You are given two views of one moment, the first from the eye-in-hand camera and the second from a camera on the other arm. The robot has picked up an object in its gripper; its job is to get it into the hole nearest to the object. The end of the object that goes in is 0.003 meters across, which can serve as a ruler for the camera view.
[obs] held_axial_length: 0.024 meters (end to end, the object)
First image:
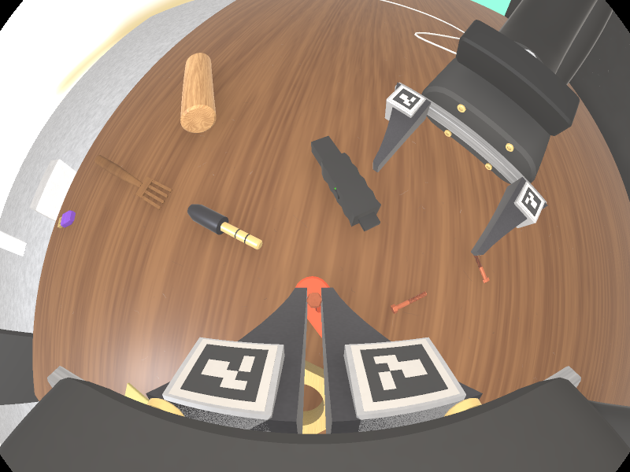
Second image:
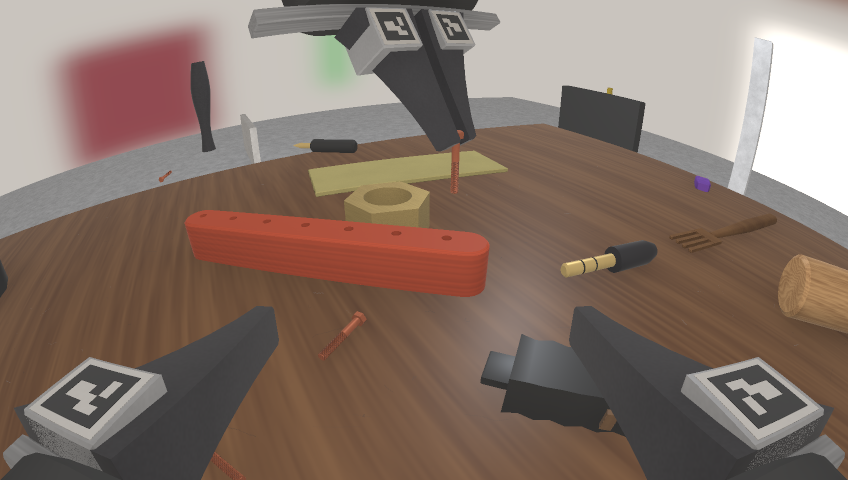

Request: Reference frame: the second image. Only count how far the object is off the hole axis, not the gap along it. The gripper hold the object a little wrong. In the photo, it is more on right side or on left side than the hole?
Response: Right side
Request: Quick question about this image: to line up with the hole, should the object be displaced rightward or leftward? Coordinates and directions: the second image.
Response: It should be displaced leftward.
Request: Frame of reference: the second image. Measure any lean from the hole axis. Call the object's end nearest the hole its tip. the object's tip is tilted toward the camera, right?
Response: no
